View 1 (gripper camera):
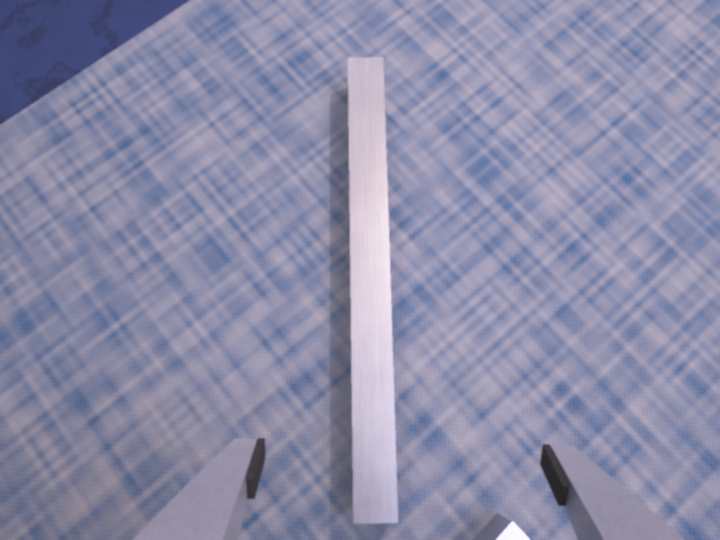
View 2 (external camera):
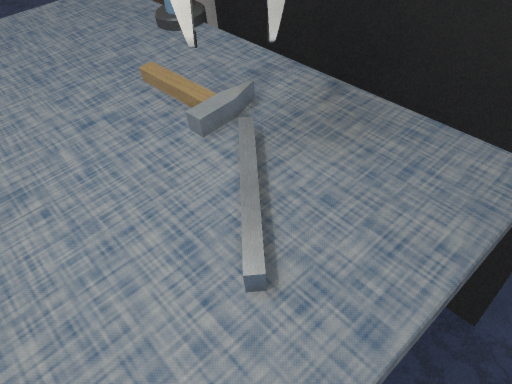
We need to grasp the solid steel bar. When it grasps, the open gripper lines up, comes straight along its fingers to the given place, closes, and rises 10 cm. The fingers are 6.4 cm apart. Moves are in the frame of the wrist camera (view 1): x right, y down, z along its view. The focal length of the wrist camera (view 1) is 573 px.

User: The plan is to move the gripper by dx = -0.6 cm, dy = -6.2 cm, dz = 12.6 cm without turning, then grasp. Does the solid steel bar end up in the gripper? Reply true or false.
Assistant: true
